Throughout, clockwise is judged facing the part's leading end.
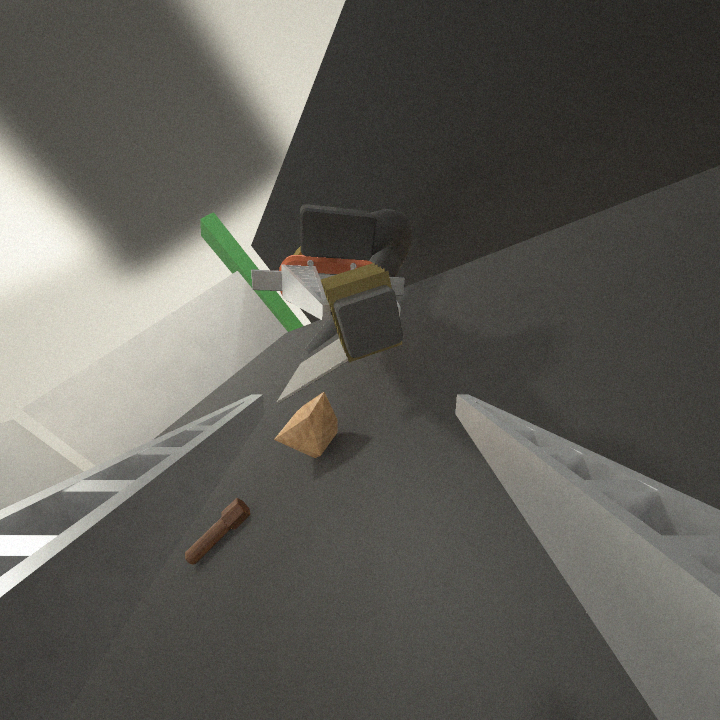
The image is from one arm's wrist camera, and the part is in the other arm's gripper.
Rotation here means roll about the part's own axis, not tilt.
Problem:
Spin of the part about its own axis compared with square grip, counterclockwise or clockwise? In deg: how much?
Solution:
counterclockwise, 19 degrees
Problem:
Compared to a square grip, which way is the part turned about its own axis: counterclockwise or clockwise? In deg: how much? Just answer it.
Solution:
counterclockwise, 19 degrees
